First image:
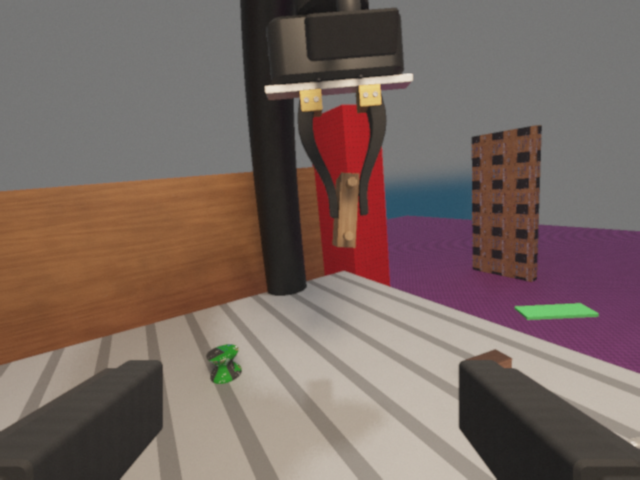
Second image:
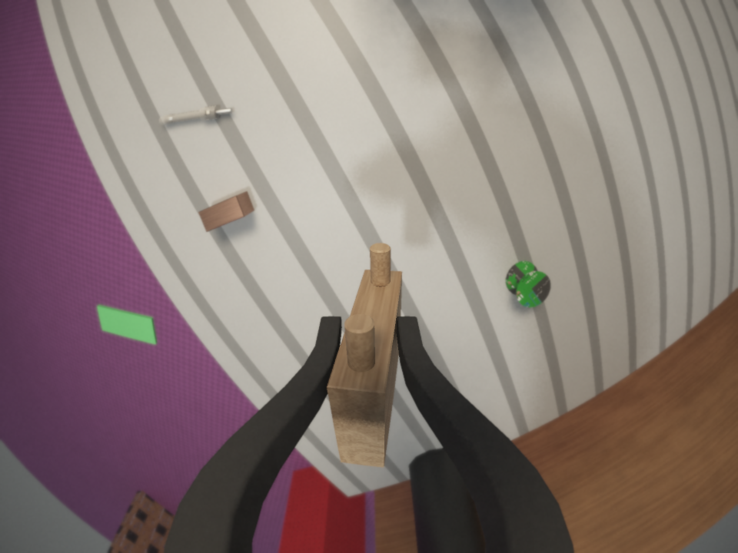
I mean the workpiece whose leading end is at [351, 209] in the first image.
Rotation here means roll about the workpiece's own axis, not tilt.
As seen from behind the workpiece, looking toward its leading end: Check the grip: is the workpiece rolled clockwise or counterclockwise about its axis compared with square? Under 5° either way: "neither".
counterclockwise
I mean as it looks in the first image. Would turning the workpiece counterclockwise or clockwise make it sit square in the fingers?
counterclockwise
